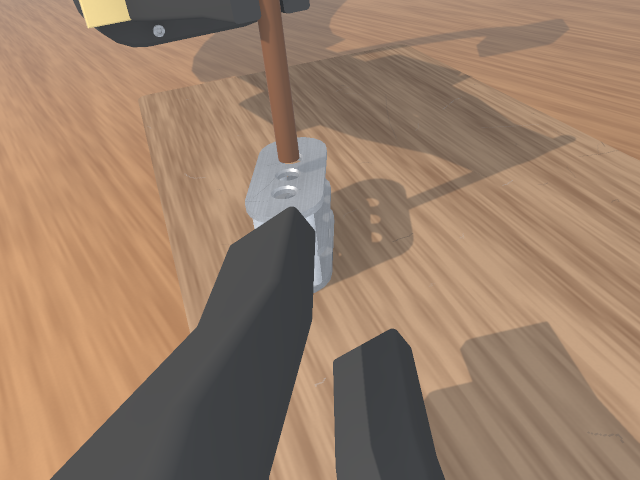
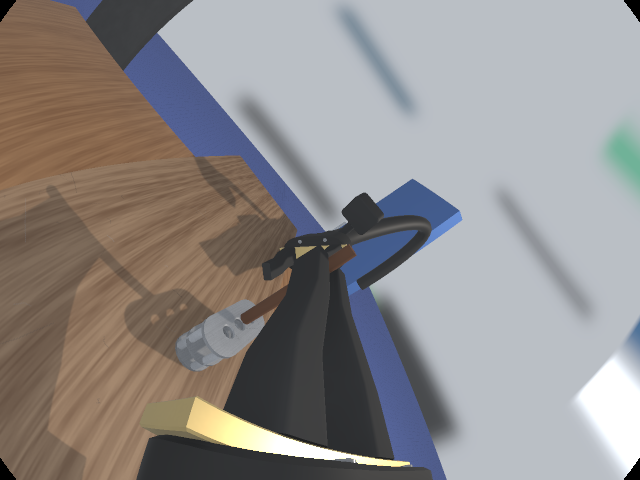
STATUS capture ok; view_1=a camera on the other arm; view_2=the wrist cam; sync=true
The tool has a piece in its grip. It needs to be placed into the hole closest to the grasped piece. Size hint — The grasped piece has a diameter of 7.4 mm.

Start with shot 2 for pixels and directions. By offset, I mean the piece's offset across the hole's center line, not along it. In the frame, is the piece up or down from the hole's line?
It's up from the line in the frame.
